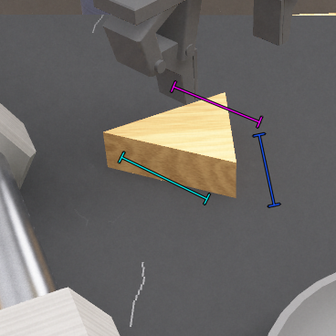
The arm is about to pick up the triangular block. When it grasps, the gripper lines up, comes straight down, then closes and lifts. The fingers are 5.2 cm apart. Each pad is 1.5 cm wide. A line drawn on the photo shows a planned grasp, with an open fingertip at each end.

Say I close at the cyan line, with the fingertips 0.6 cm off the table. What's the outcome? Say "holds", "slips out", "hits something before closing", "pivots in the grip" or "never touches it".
hits something before closing
